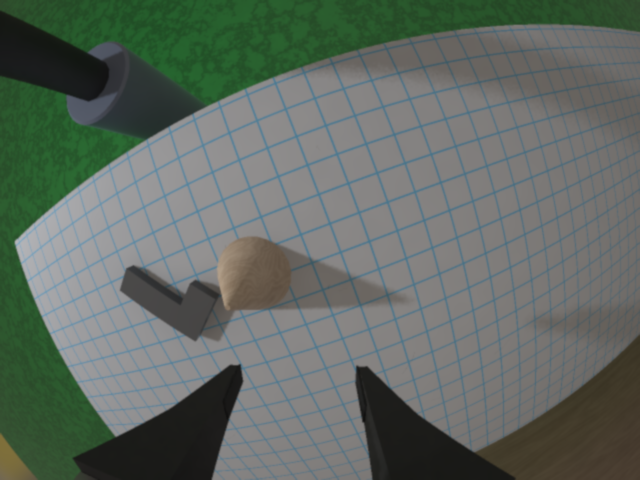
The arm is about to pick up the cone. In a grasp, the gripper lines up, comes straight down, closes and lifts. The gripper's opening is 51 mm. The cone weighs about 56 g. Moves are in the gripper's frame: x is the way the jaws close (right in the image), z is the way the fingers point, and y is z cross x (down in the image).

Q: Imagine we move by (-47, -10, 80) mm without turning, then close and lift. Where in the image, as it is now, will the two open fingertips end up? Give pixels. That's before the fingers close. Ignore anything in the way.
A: (204, 292) and (273, 294)

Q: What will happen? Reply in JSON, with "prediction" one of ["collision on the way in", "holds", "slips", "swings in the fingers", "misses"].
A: {"prediction": "holds"}

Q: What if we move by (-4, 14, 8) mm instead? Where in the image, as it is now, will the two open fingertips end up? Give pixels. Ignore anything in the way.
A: (241, 386) and (344, 388)

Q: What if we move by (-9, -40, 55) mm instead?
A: (243, 260) and (330, 259)
